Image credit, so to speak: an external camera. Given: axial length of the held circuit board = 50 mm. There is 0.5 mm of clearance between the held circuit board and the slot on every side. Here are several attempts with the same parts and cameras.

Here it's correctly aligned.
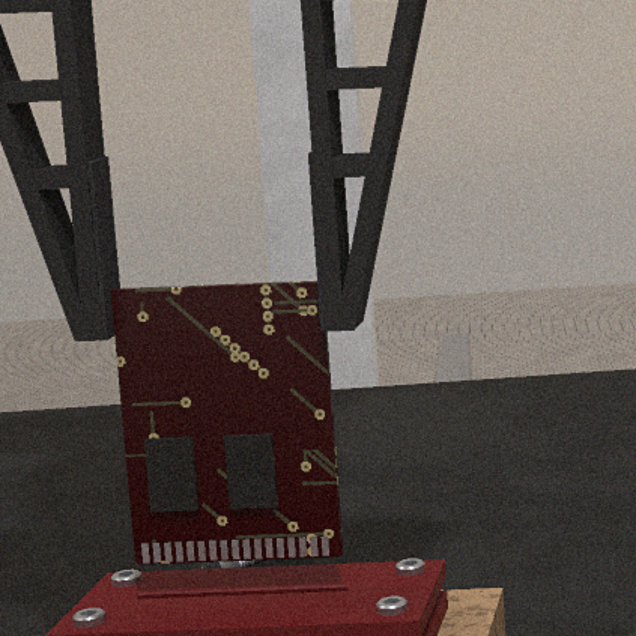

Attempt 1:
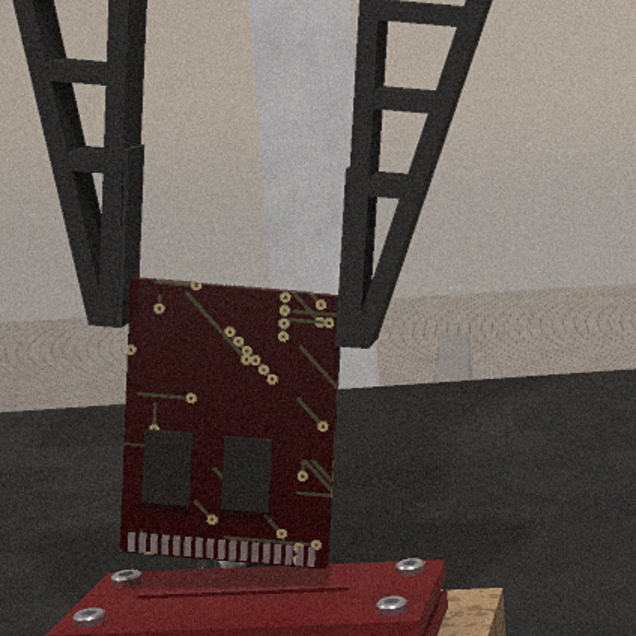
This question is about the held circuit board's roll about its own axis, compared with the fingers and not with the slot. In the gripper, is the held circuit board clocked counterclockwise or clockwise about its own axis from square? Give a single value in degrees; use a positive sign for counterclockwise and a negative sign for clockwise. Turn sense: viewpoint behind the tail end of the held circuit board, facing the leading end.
0

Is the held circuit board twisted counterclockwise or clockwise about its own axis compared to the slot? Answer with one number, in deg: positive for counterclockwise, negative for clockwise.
0

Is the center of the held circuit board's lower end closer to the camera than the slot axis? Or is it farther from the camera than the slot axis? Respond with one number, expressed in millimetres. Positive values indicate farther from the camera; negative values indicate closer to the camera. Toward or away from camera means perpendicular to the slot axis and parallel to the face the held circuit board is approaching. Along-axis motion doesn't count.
1
